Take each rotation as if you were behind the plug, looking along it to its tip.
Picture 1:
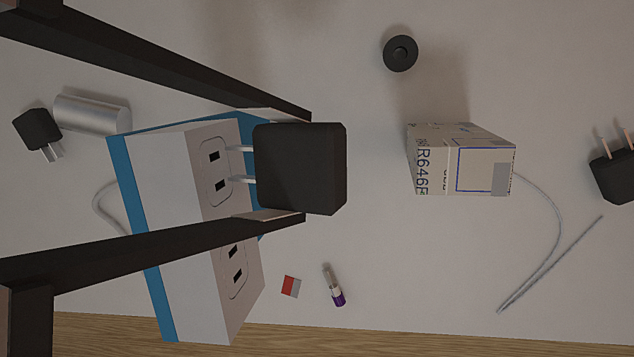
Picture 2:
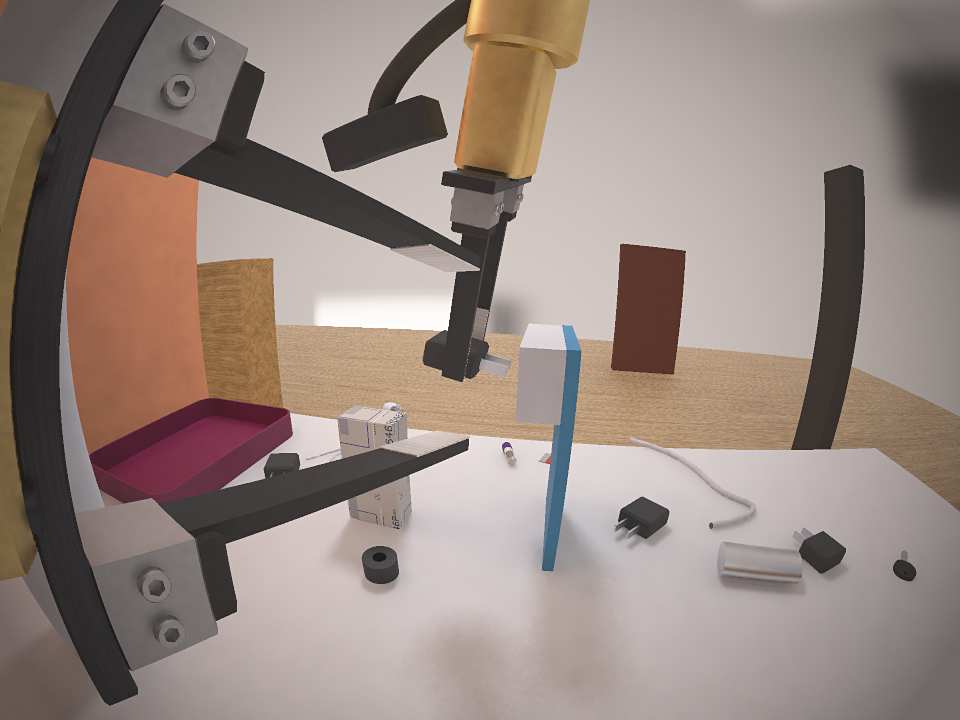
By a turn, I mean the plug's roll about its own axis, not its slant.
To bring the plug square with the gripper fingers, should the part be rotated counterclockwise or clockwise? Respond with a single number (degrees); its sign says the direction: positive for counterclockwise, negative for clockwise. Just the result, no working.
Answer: -13
